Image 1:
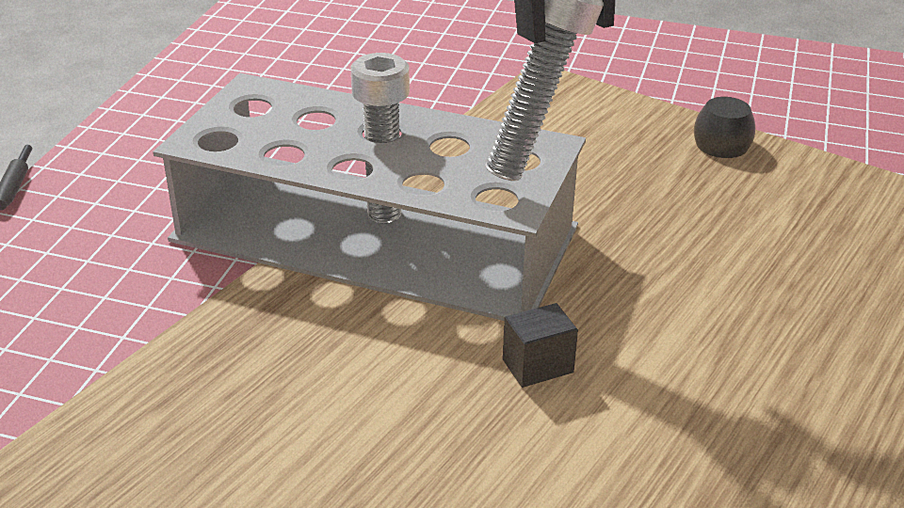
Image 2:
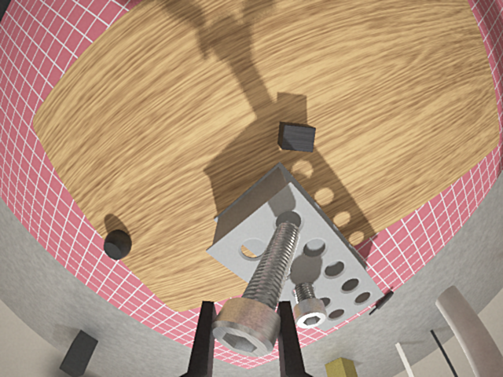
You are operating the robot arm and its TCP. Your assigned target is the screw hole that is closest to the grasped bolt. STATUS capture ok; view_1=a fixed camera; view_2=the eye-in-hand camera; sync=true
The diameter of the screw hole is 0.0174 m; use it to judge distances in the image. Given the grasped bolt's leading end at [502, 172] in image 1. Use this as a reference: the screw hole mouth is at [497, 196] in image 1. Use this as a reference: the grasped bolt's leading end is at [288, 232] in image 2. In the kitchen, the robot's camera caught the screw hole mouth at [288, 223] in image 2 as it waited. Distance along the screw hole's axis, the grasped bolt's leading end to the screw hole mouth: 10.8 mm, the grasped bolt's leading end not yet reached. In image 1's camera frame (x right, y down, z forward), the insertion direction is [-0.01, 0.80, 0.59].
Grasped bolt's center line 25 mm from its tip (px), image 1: [524, 115]
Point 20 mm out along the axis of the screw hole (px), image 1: [498, 154]
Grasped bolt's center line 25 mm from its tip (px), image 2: [277, 258]
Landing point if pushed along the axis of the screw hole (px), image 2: [285, 223]
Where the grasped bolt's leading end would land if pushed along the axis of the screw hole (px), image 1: [501, 195]
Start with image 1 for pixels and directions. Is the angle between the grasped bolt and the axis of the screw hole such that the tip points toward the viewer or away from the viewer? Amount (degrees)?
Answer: 12.4° toward
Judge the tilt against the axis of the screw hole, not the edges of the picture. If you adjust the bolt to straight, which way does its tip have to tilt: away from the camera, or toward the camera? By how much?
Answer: Away from the camera, 12.4 degrees
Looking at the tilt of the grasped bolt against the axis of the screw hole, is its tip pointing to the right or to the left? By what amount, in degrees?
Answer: 17.7° left
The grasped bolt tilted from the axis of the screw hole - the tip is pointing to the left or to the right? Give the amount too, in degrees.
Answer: 17.7° left
